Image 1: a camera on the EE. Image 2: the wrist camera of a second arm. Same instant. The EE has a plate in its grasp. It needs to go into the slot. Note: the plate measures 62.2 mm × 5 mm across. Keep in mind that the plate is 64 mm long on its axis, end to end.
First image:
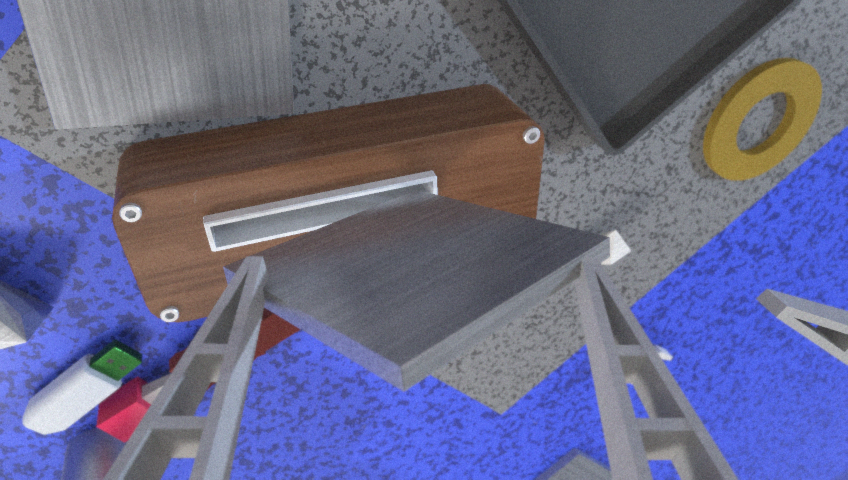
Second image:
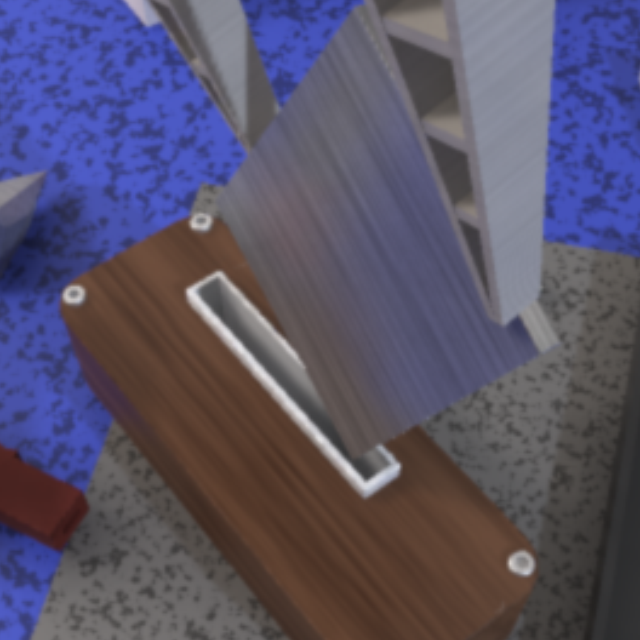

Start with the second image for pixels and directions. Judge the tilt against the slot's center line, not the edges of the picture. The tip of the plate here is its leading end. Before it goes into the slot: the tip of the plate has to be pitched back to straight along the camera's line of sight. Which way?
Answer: Toward the lens
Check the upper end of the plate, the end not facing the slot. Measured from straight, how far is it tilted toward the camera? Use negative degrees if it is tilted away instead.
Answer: 14.1°
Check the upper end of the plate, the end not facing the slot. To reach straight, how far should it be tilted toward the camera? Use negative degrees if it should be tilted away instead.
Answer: -14.1°
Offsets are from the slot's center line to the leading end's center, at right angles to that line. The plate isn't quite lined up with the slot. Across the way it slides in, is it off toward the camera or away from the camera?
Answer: away
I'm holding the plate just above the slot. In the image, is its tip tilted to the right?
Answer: No
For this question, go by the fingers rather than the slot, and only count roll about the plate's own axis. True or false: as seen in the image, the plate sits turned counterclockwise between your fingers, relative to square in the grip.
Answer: True
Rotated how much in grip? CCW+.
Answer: +8.4°
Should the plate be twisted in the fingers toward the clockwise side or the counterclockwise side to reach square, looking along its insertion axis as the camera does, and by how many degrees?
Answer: the clockwise side, 8.4 degrees
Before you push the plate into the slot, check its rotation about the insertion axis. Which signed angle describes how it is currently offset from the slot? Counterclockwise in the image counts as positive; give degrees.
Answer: -3.3°
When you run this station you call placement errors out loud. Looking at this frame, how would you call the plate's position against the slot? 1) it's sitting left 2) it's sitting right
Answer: 2
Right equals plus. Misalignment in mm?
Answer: 1.5 mm
